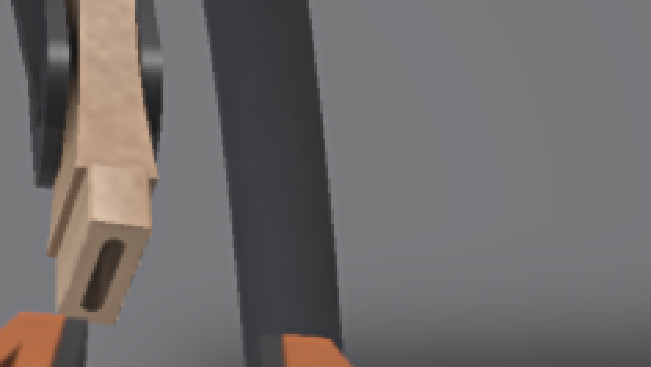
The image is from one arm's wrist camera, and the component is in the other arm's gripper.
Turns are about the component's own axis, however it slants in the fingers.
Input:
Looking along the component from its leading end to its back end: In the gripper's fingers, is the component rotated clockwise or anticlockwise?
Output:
Clockwise
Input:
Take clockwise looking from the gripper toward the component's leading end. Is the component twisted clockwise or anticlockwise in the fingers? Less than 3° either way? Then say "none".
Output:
Anticlockwise
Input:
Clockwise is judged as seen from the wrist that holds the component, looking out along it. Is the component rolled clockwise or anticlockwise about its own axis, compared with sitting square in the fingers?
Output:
Anticlockwise
